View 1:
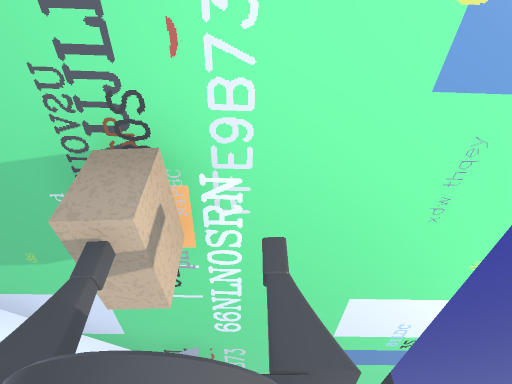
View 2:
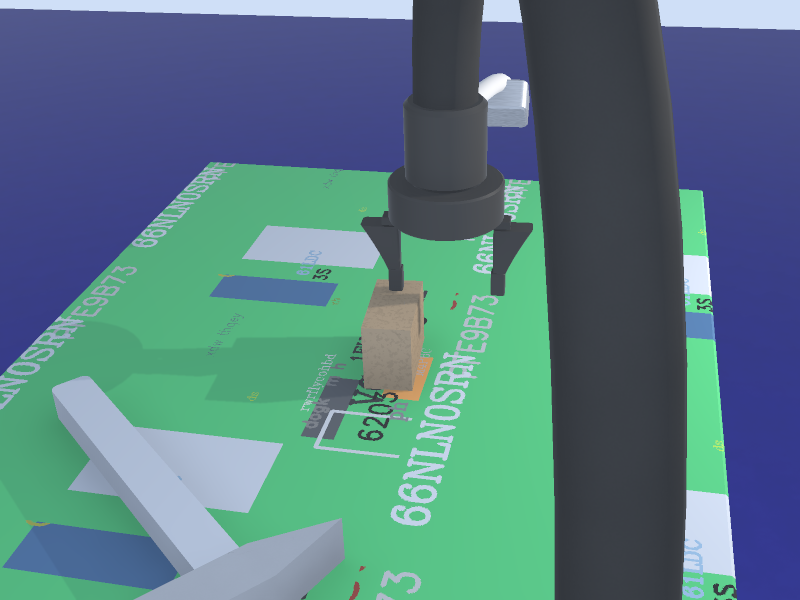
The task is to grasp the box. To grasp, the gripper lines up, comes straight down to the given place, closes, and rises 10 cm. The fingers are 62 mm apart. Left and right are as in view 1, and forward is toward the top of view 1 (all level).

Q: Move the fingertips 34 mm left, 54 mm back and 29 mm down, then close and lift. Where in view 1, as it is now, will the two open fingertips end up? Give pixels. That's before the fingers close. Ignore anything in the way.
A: (97, 265) and (202, 262)

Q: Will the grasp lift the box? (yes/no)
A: yes
